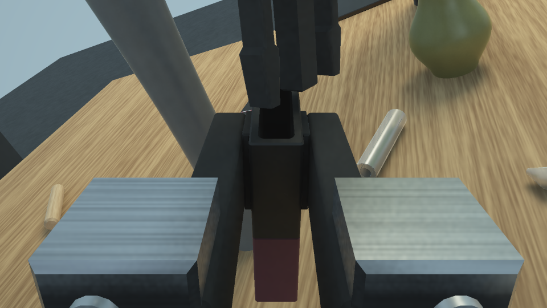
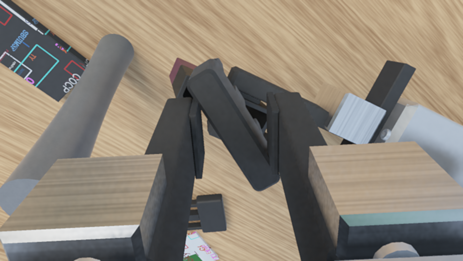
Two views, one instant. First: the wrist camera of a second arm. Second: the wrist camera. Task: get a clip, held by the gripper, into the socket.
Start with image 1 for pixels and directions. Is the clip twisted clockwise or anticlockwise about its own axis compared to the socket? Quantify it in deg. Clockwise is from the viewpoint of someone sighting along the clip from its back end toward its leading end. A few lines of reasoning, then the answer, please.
Across its leading end, its midline runs from (288, 87) to (310, 88)
Matched to the socket, that would run from (286, 88) to (312, 86)
So it's rolled about 33° clockwise
Answer: clockwise, 33°
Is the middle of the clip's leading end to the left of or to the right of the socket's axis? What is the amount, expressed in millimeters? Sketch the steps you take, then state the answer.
Leading end at (299, 87), socket at (276, 97)
Gap along the axis ≈ 2.3 mm
Pushed straight in, it lands at (299, 97)
Its miss has a component of 22.8 px to the right
Scale that way ≈ 4.27 px/mm
Offset = 22.8 / 4.27 = 5.3 mm
Answer: right, 5.3 mm
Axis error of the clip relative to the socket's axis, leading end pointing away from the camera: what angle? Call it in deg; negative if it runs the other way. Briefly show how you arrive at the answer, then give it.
If it were straight, the clip would be seen about 65° from end-on
It's seen about 76° from end-on
Its back end leans 76 - 65 = 11° further from the camera, so its leading end points nearer to the camera
Answer: -11
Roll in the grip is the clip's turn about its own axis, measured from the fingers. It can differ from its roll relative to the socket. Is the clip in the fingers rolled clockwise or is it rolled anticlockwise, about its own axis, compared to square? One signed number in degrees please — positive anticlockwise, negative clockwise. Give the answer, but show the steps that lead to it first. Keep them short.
Across its leading end, its midline runs from (288, 87) to (310, 88)
Square in the fingers, that would run from (292, 85) to (306, 90)
So it's rolled about 28° anticlockwise
Answer: 28
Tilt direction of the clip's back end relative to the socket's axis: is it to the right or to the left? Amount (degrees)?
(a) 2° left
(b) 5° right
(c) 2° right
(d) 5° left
d
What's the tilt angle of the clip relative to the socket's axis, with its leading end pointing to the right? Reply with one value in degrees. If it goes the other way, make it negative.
5
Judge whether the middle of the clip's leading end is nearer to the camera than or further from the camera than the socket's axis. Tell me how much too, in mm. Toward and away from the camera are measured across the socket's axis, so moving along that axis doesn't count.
further, 0.4 mm
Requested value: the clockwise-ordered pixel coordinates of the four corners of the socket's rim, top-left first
(262, 67), (289, 67), (294, 138), (257, 138)
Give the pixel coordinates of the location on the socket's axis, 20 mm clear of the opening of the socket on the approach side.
(276, 10)
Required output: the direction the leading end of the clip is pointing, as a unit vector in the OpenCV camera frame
[0.09, 0.92, 0.38]
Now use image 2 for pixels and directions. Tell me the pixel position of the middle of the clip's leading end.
(233, 95)
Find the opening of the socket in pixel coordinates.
(227, 106)
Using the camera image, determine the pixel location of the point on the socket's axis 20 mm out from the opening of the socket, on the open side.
(238, 121)
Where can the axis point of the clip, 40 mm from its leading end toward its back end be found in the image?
(235, 129)
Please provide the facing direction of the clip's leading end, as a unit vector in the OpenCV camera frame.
[-0.01, -0.32, 0.95]
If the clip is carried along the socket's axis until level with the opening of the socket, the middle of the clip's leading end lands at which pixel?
(232, 94)
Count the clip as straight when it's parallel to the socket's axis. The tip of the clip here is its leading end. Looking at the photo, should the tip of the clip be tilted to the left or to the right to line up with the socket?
To the left.
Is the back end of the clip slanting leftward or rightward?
It slants leftward.
